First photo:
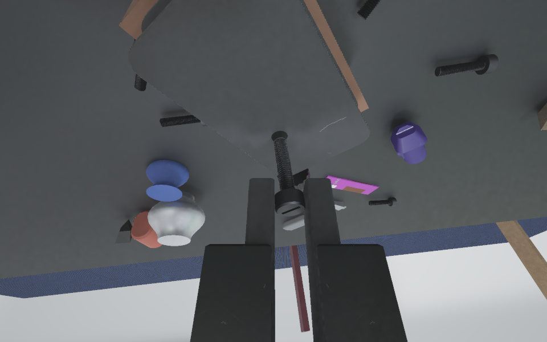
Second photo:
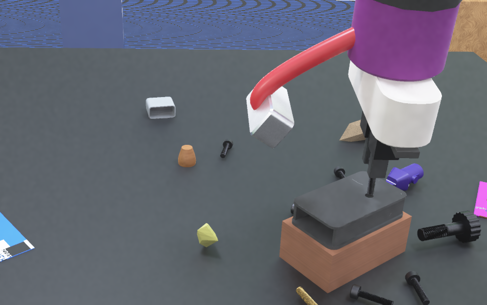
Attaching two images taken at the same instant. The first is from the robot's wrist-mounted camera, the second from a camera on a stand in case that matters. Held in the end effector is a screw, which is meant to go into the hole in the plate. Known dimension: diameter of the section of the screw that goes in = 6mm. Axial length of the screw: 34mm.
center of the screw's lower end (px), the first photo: (280, 141)
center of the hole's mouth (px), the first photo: (279, 136)
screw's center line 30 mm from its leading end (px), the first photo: (289, 201)
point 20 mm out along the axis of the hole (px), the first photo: (285, 173)
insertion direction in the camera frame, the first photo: [-0.10, -0.82, 0.57]
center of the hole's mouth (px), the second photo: (369, 195)
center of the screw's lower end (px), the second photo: (370, 193)
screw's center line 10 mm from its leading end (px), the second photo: (371, 183)
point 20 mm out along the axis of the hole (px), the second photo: (372, 175)
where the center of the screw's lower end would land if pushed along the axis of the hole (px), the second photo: (369, 195)
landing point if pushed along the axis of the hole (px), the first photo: (279, 137)

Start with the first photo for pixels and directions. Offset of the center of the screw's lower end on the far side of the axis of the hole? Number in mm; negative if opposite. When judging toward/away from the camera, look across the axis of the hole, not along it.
0.6
